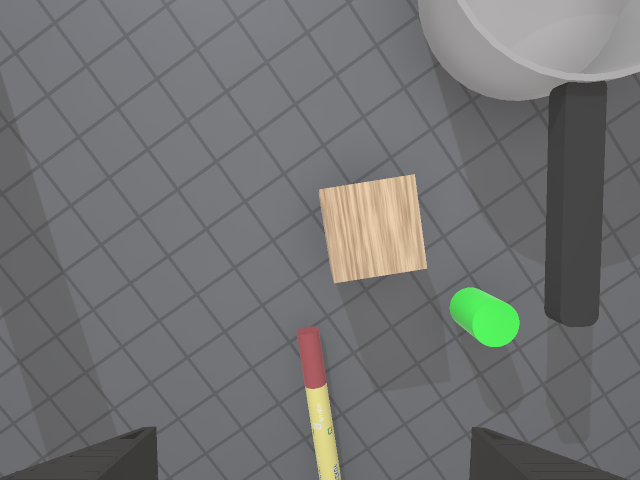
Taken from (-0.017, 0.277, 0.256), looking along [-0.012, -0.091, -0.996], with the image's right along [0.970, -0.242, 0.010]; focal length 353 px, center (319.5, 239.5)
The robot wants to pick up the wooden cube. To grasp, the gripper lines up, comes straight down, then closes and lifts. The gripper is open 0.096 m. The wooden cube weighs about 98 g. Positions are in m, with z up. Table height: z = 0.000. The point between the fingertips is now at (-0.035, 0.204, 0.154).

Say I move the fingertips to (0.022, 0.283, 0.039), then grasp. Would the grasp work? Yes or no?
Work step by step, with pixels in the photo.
Open fingertips: (296, 180) and (453, 181)
Their height above the table: 0.039 m
Way in: clear.
The fingers overlap it by 0.015 m from their tips.
Width at the pads: 0.055 m
Once gripped, the pads press on it head-on.
Weight: about 98 g
Center of mass: (367, 226), 0.026 m horizontally from the middle of where it's gripped
The pads can hold that.
Answer: Yes
